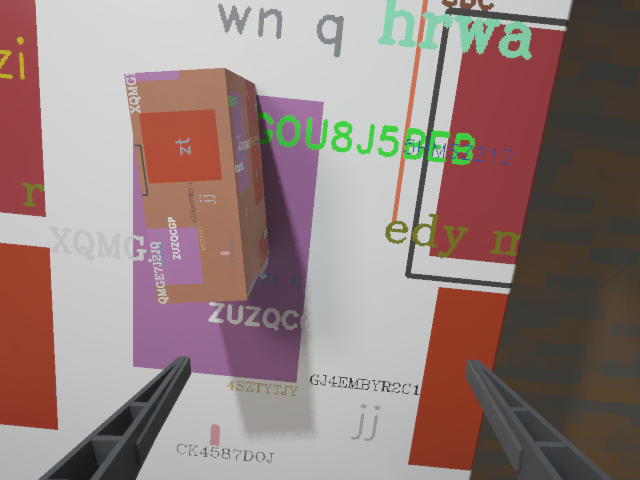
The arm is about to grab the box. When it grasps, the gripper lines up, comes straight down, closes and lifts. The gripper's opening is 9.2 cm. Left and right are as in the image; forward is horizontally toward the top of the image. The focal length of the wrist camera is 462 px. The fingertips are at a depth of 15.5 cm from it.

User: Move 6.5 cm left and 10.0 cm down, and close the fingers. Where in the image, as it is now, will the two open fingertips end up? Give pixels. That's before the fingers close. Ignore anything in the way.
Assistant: (125, 271) and (293, 272)

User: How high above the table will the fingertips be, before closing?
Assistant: 5.2 cm

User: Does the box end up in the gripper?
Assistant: Yes

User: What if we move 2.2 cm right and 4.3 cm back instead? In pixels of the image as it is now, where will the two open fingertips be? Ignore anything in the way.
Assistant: (259, 475) and (517, 479)

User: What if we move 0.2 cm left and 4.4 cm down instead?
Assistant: (215, 312) and (430, 314)
